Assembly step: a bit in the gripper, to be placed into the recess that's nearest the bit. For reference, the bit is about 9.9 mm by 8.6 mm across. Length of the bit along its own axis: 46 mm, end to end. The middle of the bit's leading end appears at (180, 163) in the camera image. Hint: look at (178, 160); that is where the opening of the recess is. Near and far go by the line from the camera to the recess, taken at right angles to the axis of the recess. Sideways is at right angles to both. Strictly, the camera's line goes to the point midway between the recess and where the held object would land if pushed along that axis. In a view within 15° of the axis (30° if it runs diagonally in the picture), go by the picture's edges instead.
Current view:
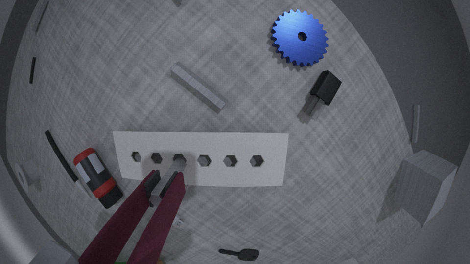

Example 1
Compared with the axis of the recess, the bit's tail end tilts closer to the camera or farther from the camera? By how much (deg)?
0.0°
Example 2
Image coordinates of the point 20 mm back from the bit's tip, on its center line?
(171, 176)
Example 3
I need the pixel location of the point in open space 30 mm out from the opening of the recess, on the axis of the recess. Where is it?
(164, 180)
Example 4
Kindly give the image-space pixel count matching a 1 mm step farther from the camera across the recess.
1.2
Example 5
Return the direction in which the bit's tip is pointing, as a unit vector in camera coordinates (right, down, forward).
[-0.01, -0.24, 0.97]
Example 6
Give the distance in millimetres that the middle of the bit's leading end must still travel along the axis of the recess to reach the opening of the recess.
0.1 mm
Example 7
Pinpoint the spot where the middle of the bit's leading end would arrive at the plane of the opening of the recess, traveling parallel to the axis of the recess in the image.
(180, 163)
